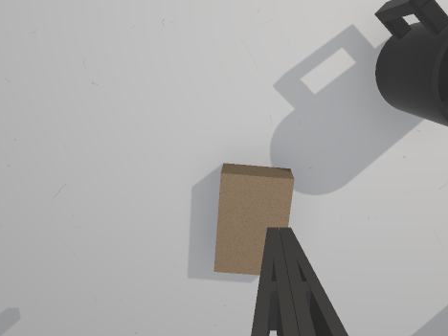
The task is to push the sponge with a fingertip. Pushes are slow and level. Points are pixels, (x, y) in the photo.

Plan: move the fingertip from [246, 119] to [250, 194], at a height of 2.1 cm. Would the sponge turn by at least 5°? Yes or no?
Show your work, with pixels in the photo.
In the photo, it goes mostly down.
The center of mass is at [252, 219].
The push's line passes through the center of mass.
Pushing down, through the center of mass, slides it with almost no turn.
Answer: No
